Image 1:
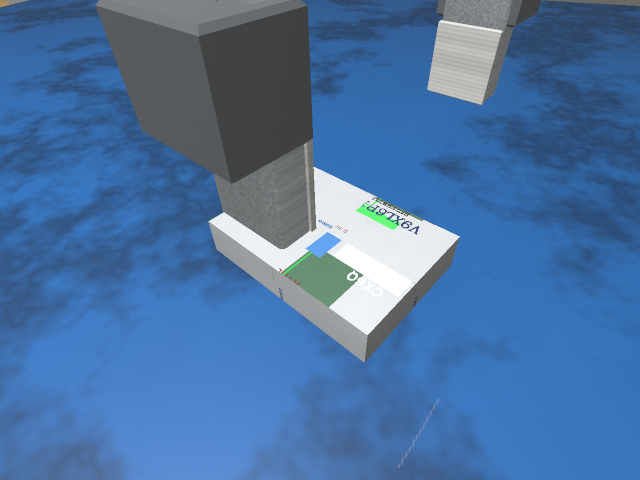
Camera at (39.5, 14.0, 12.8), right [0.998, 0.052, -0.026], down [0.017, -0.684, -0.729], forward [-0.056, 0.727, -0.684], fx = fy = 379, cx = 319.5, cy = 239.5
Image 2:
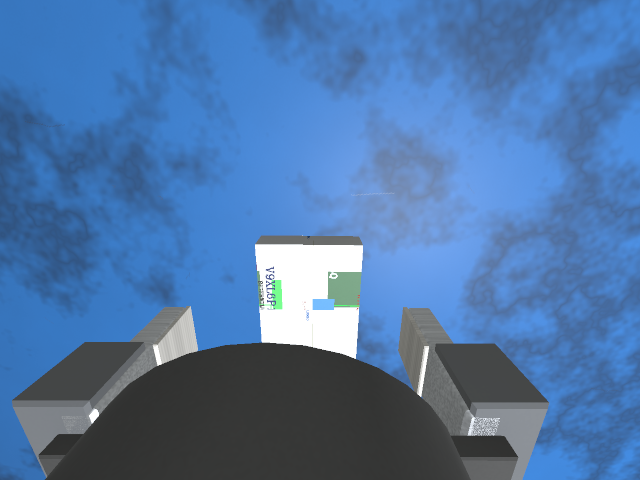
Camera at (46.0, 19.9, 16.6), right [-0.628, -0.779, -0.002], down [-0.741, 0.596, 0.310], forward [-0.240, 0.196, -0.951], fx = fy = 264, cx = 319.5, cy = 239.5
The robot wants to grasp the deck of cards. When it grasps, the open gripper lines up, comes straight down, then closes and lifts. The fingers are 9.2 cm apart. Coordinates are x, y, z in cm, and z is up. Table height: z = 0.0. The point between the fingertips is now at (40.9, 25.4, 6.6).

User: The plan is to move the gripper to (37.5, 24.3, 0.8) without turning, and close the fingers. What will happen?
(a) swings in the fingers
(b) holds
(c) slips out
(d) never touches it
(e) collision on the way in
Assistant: e

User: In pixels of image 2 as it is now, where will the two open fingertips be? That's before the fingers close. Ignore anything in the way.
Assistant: (280, 299) and (415, 300)
